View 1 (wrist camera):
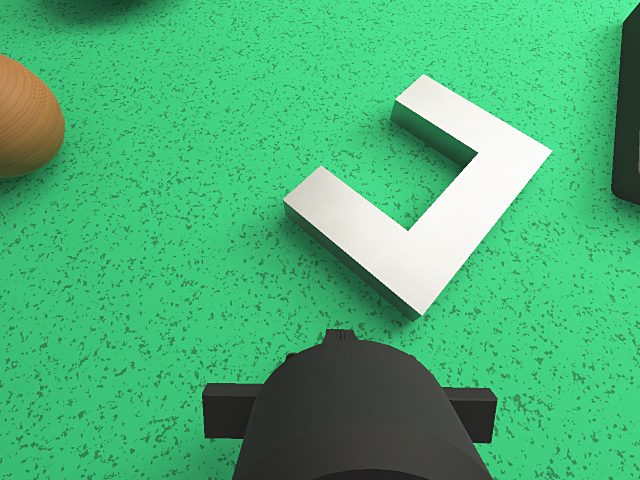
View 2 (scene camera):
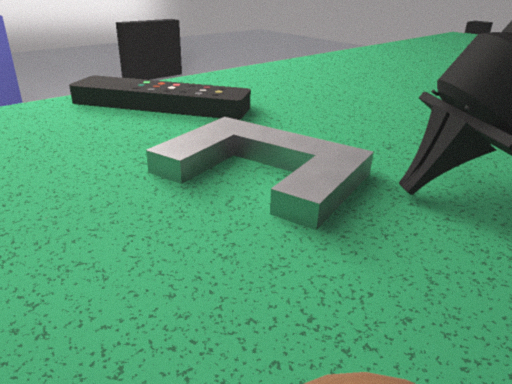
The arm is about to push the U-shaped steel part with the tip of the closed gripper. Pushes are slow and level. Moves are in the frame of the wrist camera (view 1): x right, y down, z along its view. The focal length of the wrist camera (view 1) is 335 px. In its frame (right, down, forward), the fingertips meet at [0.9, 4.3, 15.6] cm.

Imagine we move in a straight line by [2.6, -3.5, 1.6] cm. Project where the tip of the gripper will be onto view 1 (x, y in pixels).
[387, 256]

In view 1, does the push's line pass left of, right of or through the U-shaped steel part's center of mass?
Through it

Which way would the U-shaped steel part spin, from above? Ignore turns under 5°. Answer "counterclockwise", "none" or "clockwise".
none

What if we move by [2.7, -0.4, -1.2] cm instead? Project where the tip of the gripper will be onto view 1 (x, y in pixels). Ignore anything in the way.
[402, 331]

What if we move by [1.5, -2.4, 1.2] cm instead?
[366, 279]

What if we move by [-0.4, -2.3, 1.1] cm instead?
[330, 281]

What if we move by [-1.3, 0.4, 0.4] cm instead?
[312, 338]
